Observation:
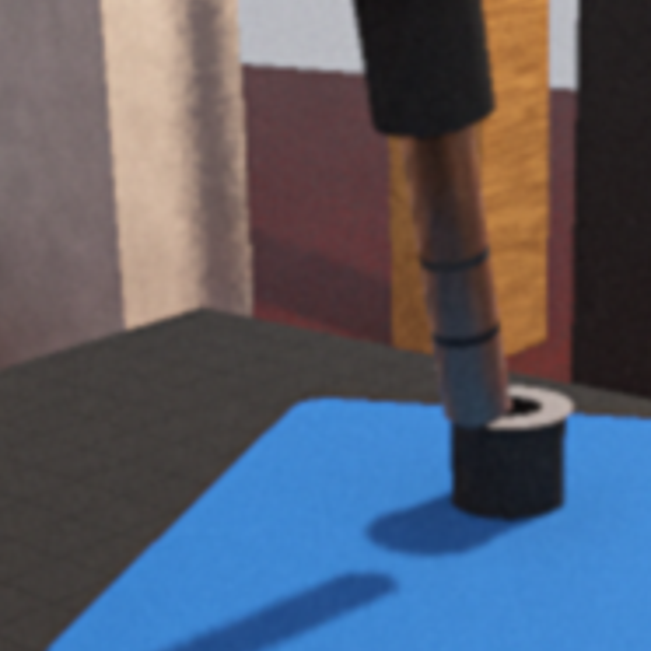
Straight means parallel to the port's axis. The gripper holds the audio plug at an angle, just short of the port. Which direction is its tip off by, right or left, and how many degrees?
Right, 7 degrees

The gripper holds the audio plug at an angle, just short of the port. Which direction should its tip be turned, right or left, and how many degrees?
Left, 7 degrees

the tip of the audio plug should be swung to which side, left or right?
left

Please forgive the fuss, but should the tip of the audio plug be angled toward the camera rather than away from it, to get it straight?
Yes

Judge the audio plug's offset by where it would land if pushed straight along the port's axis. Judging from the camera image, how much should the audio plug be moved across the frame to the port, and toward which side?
3 mm toward the right

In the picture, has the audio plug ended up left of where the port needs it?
Yes

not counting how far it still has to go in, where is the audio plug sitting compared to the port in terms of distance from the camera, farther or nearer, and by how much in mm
nearer, 10 mm

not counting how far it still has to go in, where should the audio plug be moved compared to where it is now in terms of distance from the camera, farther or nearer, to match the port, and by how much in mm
farther, 10 mm

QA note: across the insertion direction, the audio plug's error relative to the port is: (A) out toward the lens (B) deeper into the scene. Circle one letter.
A
